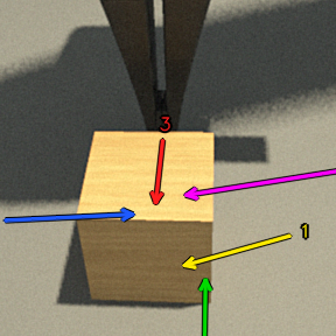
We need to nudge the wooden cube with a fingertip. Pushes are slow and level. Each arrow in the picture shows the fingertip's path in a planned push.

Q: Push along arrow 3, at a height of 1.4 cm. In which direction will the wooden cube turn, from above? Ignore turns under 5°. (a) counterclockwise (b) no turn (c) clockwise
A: b
